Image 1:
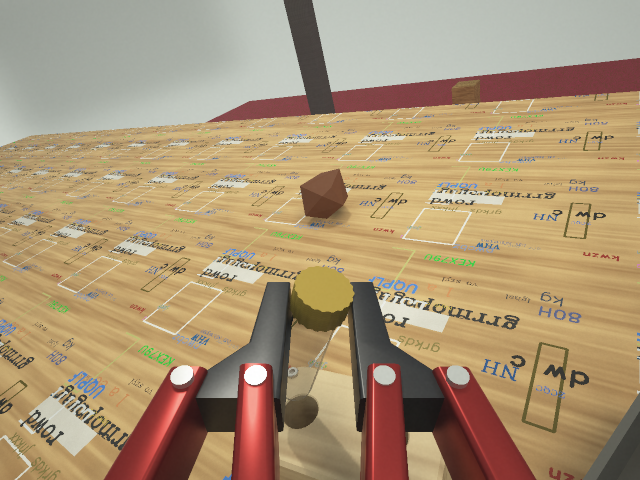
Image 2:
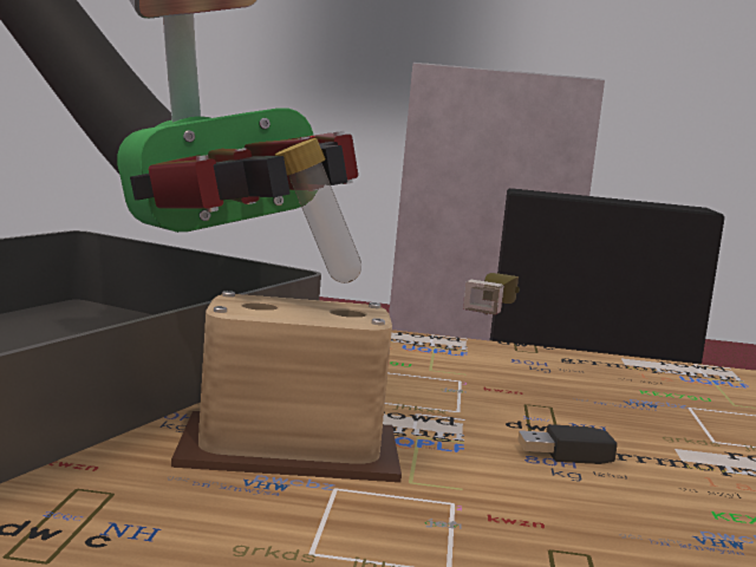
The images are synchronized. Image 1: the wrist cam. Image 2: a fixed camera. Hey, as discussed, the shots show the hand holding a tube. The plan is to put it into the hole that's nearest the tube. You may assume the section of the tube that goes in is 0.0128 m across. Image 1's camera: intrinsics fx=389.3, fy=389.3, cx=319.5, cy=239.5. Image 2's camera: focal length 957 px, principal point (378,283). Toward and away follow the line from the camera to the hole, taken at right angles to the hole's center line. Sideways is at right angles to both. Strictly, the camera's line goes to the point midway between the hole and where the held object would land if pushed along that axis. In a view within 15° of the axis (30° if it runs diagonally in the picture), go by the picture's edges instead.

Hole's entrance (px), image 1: (300,410)
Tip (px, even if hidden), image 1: (291,389)
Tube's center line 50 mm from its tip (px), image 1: (322,295)
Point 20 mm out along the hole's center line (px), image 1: (285,374)
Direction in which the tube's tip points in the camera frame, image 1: [-0.21, 0.74, 0.64]
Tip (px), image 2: (350,281)
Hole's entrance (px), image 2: (348,312)
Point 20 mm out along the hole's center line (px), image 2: (352,259)
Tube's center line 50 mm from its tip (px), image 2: (299,154)
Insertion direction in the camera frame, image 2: [-0.09, 0.98, 0.18]
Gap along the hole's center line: 12 mm
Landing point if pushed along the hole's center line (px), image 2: (348,312)
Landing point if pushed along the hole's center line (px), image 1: (300,410)
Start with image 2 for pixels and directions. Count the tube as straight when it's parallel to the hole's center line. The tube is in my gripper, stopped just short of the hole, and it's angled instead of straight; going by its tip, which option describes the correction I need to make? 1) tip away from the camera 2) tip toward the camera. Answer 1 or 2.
2
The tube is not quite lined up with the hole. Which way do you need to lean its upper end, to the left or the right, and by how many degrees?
To the right, 26°
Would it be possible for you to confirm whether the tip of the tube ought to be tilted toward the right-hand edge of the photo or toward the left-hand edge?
It ought to be tilted toward the left-hand edge.
